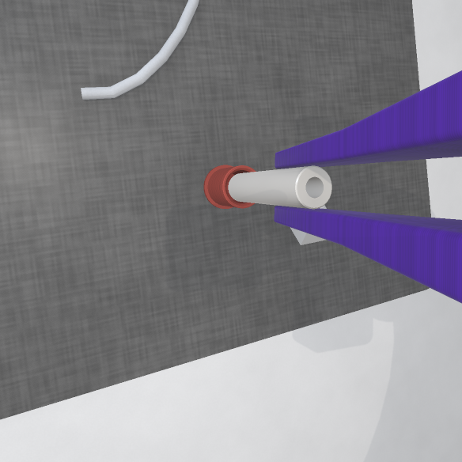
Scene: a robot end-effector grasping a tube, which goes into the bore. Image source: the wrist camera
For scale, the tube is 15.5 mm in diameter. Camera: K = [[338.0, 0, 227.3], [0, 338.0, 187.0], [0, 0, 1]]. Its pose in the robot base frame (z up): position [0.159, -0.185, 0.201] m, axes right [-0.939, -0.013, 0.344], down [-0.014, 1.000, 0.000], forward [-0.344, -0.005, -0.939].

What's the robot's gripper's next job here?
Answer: It's lined up and straight, so slide it straight in.
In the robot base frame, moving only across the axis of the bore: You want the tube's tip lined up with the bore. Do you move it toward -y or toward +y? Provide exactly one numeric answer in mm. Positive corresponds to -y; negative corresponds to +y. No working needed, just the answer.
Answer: 0
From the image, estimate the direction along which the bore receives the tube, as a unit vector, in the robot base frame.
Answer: [0.00, 0.00, -1.00]
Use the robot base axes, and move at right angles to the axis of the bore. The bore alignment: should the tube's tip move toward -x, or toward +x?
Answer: -x
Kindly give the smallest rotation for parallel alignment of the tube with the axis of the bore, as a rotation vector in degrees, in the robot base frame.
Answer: [0, 0, 0]
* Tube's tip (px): (241, 187)
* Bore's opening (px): (243, 186)
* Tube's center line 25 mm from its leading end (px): (261, 187)
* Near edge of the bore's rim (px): (227, 186)
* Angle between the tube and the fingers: 0.0°
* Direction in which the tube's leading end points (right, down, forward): [-0.34, 0.00, 0.94]
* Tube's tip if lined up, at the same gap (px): (243, 186)
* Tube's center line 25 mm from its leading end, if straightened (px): (261, 187)
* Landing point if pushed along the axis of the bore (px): (241, 187)
